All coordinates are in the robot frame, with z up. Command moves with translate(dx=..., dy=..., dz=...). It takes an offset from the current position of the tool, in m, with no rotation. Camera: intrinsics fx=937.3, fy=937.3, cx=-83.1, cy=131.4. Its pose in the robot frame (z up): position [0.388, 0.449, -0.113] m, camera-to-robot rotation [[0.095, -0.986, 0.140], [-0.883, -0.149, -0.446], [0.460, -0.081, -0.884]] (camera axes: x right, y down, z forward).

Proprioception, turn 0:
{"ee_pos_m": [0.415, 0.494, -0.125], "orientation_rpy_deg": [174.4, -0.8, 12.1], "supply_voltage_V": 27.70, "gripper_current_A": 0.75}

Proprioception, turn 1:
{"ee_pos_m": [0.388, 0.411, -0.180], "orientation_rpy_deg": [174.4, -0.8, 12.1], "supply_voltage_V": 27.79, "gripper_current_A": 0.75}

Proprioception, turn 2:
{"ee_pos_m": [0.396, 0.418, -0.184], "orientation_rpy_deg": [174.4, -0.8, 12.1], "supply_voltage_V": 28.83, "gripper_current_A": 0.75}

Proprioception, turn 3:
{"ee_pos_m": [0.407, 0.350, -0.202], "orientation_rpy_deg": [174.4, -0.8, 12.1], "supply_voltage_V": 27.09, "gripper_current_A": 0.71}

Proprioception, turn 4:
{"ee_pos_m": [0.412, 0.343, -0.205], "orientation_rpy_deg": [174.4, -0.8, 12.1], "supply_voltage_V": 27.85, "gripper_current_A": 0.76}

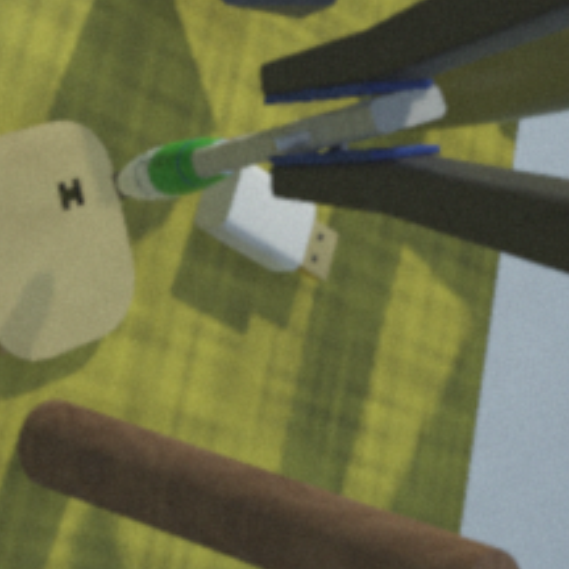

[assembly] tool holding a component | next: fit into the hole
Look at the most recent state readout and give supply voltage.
27.85 V

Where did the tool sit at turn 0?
[0.415, 0.494, -0.125]

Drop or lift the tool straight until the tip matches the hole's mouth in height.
translate(dx=0.000, dy=0.000, dz=-0.011)

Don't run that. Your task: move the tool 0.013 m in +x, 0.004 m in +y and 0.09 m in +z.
translate(dx=0.013, dy=0.004, dz=0.090)
